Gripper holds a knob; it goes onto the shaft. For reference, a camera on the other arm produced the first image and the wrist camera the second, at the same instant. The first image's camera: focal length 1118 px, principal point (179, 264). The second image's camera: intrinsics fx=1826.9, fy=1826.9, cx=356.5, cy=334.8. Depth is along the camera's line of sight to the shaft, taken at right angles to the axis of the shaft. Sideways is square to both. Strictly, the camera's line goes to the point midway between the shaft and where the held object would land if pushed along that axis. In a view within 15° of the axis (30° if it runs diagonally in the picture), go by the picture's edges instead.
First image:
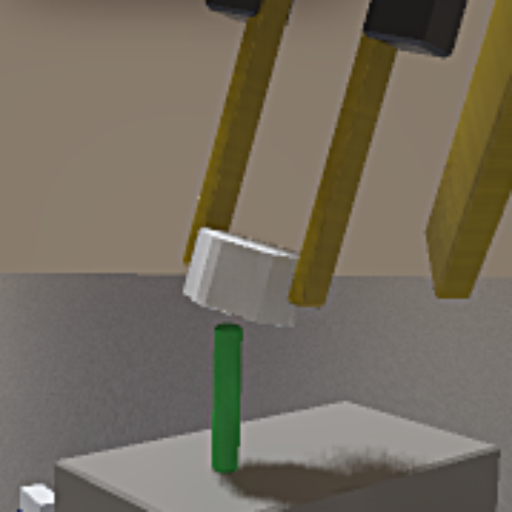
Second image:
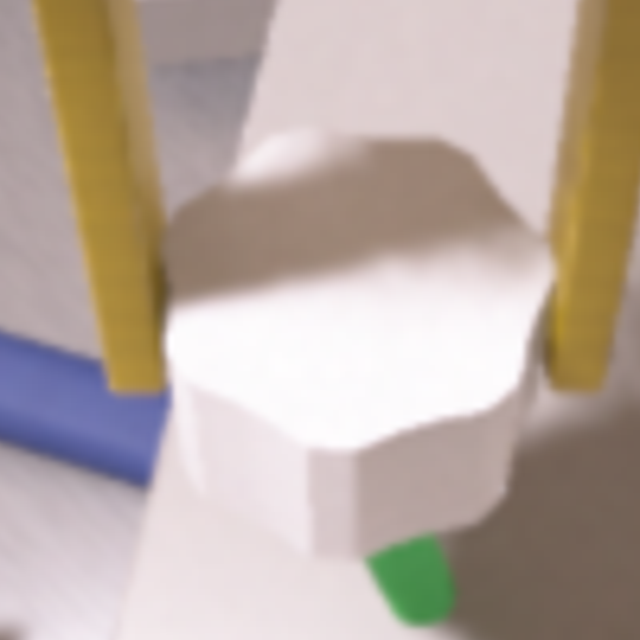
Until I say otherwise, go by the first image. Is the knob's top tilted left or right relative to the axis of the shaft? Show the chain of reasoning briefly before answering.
Lower end at (239, 309)
10 mm back along its center line: (252, 264)
If it were straight, that would be at (240, 262)
The difference has a component of 11.2 px right
At about 4.73 px/mm, that's 11.2 / 4.73 = 2.4 mm
Its top leans asin(2.4 / 10) = 14° that way, so its lower end points left
=> right

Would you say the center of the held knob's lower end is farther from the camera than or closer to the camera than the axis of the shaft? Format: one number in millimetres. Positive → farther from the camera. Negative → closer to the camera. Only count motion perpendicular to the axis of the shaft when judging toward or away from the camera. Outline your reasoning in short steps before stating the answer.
The first image: lower end at (239, 309), shaft at (228, 325)
The second image: lower end at (353, 400), shaft at (358, 462)
Let g be the gap along the axis, d the offset away from the first image's camera, and s the offset to the right in the first image
s ≈ 2.2 mm
In the first image it looks 3.5 mm out along the axis: 0.98 g + 0.19 d = 3.5
In the second image it looks 4.0 mm out along the axis: 0.4 g + 0.89 d + 0.22 s = 4.0
Solving: g = 3.1 mm, d = 2.6 mm
=> 2.6

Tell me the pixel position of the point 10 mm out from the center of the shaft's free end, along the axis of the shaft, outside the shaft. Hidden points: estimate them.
(229, 278)

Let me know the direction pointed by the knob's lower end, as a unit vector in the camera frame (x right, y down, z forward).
[-0.26, 0.96, 0.12]

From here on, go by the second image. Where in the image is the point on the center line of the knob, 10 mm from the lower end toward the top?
(353, 316)

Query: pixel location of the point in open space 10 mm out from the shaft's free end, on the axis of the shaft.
(331, 407)

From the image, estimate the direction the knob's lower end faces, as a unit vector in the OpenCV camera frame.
[0.00, 0.57, 0.82]

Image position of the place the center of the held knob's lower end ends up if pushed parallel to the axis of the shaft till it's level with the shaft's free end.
(361, 417)

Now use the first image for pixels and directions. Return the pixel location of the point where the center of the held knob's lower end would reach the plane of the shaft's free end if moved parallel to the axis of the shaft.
(239, 323)

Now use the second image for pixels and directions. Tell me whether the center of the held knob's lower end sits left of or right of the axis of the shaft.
right
